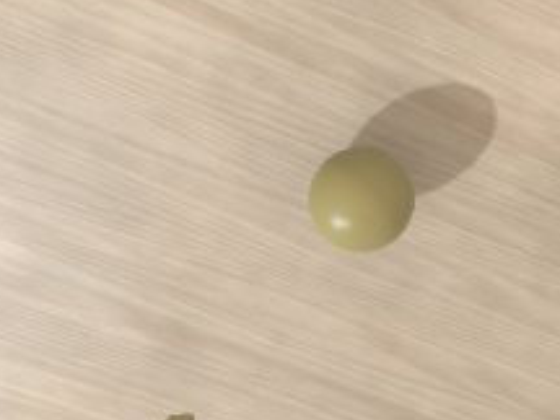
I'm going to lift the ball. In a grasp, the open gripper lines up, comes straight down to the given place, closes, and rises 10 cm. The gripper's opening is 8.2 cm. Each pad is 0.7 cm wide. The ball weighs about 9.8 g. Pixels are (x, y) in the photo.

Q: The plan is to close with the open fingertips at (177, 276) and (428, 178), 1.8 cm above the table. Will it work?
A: Yes
